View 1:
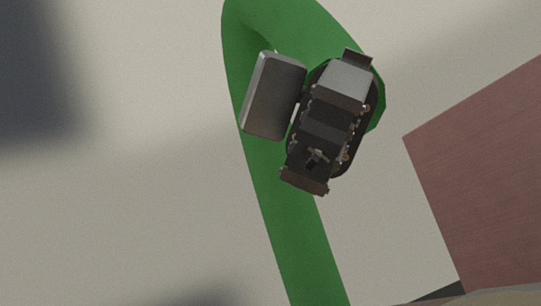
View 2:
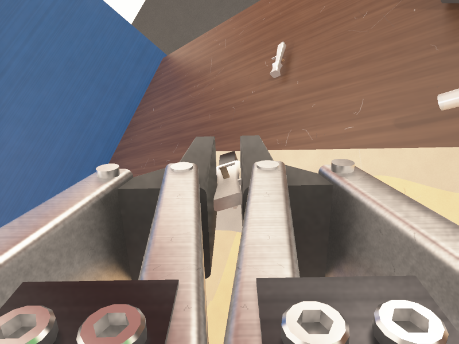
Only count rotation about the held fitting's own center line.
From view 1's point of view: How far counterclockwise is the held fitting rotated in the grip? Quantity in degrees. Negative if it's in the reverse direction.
-17
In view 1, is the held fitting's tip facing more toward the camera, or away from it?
toward
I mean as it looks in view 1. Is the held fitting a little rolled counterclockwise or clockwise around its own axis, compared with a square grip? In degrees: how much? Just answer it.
17° clockwise
